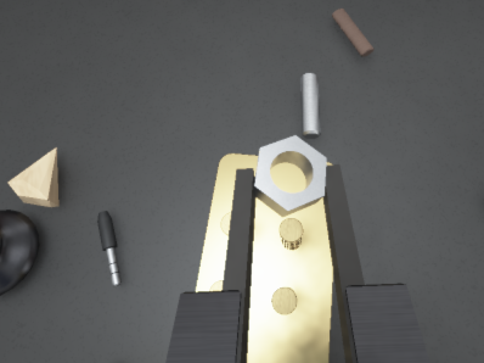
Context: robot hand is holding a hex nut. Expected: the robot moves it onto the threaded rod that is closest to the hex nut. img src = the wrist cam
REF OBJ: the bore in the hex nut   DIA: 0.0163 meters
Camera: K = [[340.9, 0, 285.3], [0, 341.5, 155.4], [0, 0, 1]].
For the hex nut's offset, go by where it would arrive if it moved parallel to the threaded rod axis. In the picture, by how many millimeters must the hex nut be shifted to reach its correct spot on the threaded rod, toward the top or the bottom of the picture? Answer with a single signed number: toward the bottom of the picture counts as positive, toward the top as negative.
+5.8 mm
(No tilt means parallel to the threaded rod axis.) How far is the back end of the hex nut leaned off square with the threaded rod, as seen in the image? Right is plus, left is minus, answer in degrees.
10°
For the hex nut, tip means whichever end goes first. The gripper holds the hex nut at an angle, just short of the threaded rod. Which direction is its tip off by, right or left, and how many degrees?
Left, 10 degrees
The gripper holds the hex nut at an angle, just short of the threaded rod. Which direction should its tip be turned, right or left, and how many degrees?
Right, 10 degrees
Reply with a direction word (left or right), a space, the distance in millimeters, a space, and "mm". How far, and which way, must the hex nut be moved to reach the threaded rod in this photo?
right 1.4 mm
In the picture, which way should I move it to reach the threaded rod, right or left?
right
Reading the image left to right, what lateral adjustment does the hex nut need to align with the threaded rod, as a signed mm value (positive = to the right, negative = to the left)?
+1.4 mm
